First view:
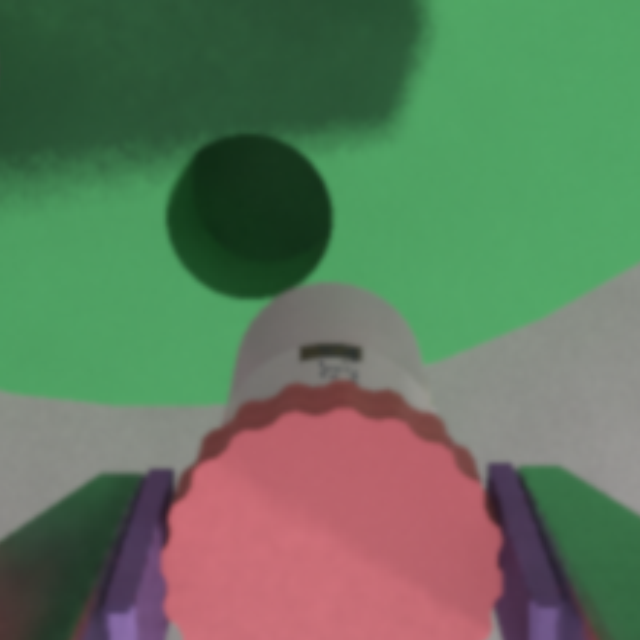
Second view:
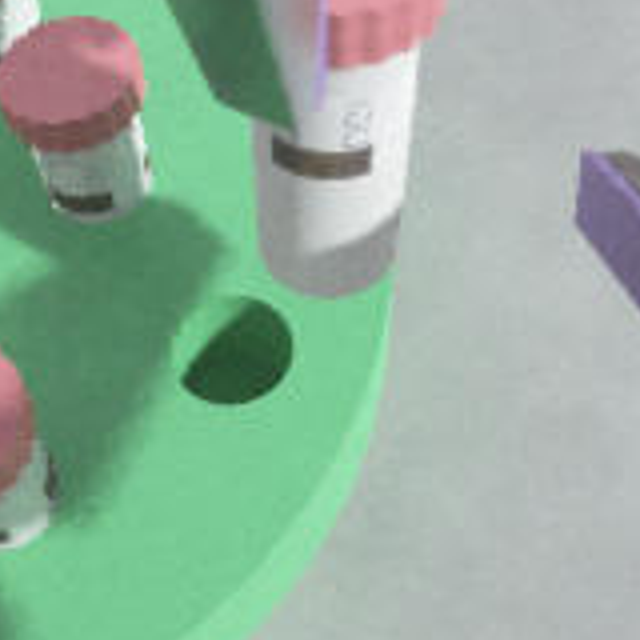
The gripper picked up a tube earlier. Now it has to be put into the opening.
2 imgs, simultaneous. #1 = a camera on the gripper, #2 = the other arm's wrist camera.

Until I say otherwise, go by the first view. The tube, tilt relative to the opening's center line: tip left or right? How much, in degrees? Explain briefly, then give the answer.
Tip at (328, 370)
50 mm back along its center line: (331, 548)
If it were straight, that would be at (296, 547)
The difference has a component of 35.6 px right
At about 13.18 px/mm, that's 35.6 / 13.18 = 2.7 mm
Its rear end leans asin(2.7 / 50) = 3° that way, so its tip points left
=> 3° left
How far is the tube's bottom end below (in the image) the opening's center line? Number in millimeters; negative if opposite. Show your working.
Tip at (328, 370), opening at (249, 218)
Gap along the axis ≈ 25.1 mm
Pushed straight in, it lands at (338, 316)
Its miss has a component of 97.8 px down in the image
Scale that way ≈ 7.94 px/mm
Offset = 97.8 / 7.94 = 12.3 mm
=> +12.3
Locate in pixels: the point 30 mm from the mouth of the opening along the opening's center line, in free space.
(219, 267)
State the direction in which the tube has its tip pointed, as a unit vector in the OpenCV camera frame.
[0.00, -0.26, 0.97]
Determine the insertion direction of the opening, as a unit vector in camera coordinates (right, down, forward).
[0.06, -0.25, 0.97]
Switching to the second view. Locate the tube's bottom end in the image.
(327, 245)
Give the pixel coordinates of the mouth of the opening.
(231, 348)
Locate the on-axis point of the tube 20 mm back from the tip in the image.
(329, 154)
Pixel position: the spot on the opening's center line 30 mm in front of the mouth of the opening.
(212, 249)
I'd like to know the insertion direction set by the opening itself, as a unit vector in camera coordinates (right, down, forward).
[0.08, 0.68, 0.73]
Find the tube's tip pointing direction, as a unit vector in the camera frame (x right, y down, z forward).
[0.05, 0.71, 0.70]
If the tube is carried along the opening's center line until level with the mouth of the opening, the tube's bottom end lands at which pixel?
(329, 328)
